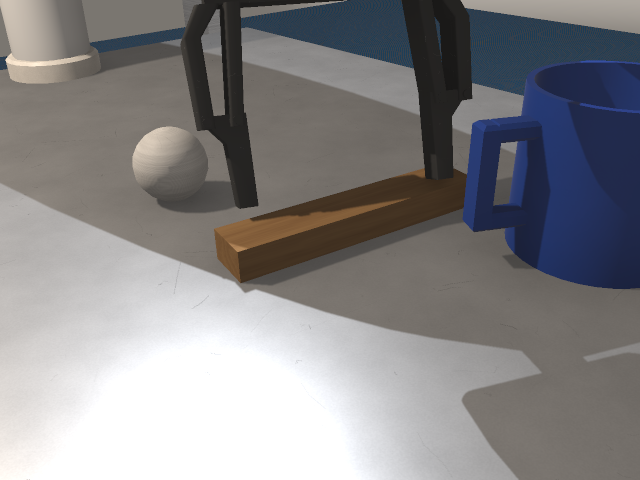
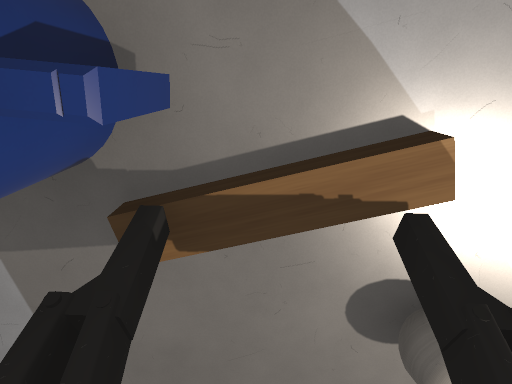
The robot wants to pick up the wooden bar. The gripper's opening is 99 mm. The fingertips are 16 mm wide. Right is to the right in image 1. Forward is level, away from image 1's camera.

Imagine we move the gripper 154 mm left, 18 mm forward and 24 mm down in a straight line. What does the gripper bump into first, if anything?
The wooden bar
